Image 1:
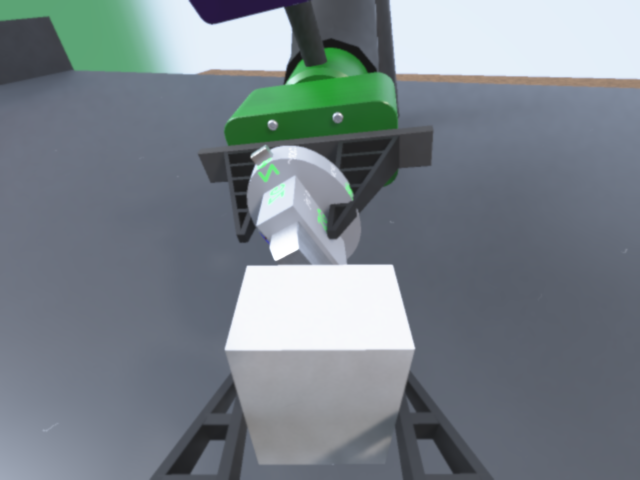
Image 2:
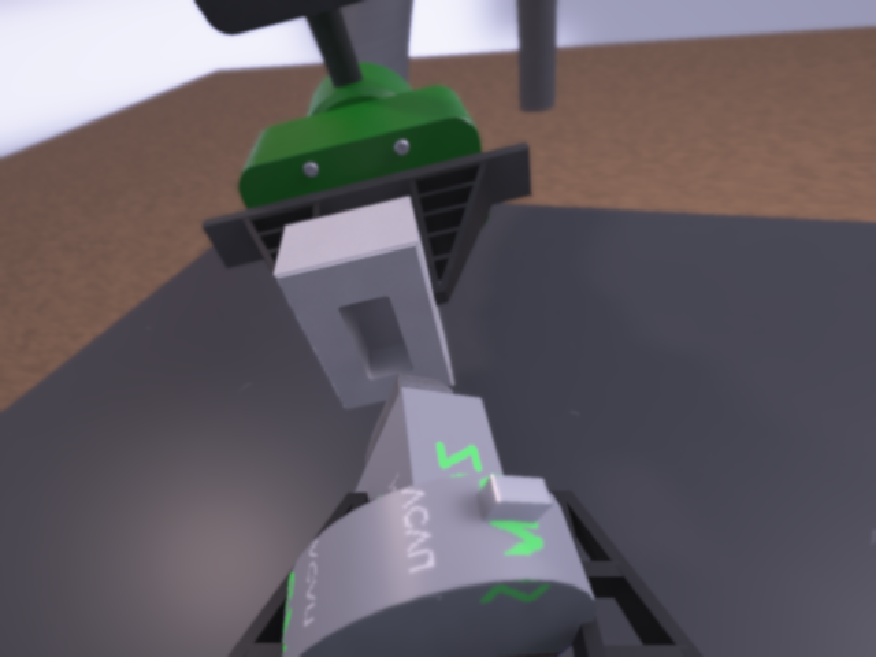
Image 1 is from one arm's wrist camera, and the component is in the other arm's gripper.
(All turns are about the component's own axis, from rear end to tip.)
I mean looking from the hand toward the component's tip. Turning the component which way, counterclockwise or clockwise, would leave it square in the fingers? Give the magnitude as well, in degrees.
Counterclockwise, 23°

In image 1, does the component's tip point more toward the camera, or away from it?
Toward

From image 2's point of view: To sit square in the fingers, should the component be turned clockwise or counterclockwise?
Counterclockwise
